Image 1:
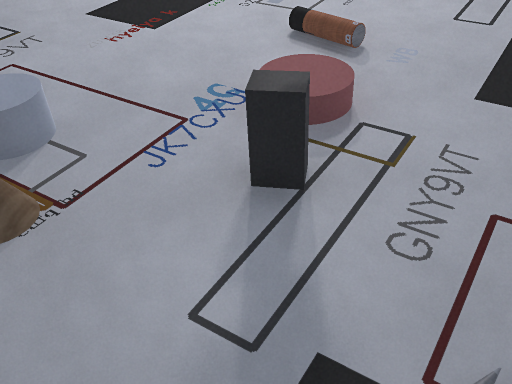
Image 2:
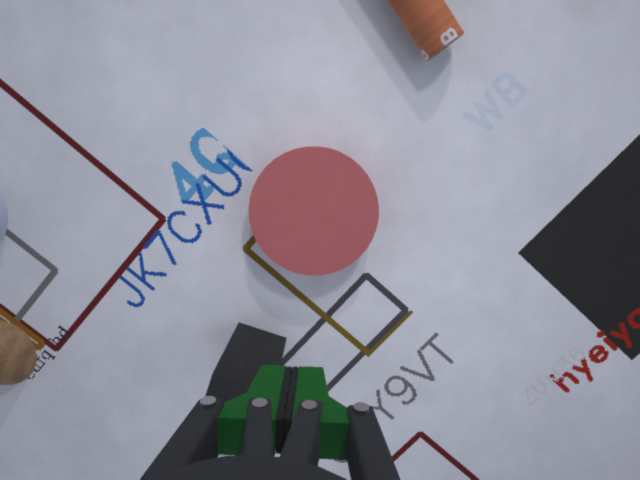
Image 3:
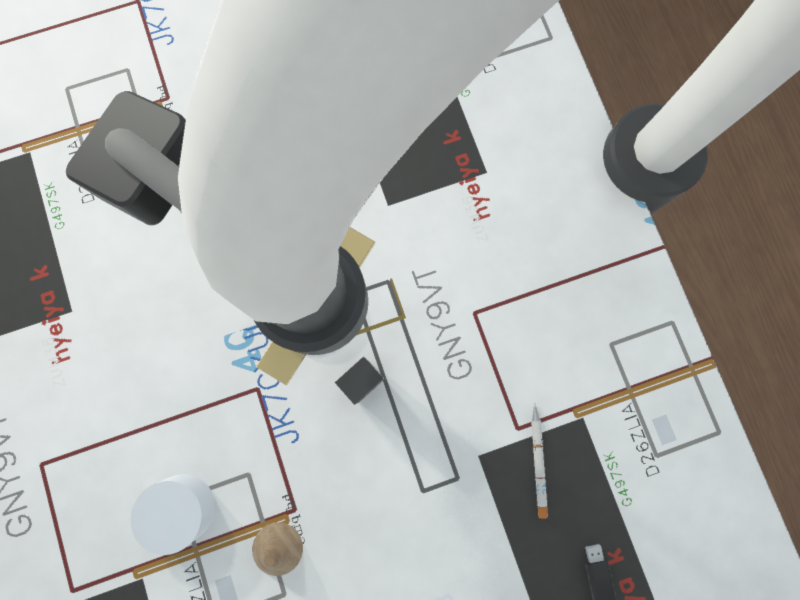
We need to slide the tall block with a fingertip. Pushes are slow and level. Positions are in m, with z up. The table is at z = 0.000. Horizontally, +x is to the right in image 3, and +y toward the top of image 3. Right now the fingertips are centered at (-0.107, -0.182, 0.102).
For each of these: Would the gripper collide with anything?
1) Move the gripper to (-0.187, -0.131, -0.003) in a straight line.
Yes
